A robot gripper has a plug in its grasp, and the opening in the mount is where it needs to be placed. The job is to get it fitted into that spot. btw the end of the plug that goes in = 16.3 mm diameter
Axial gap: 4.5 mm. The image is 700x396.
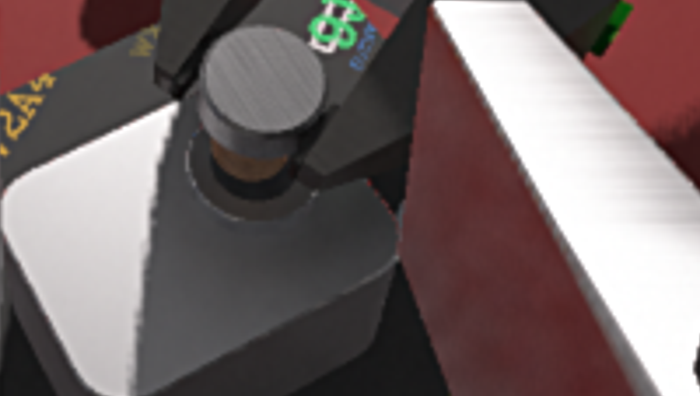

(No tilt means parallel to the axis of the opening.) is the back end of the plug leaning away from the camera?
no

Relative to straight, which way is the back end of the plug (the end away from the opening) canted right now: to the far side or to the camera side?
Camera side

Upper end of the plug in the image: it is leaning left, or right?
right

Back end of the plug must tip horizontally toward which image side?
Left

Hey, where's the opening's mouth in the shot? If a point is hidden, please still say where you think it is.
(254,162)

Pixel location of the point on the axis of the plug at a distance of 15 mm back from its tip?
(257,108)

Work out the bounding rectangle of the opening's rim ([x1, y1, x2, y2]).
[210, 124, 298, 201]

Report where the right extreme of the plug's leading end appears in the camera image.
(288,150)

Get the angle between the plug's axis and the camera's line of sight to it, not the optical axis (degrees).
26

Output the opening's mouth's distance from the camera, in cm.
26.3 cm

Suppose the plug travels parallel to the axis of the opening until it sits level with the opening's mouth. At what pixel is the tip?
(248,156)

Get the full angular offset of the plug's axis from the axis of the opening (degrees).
6
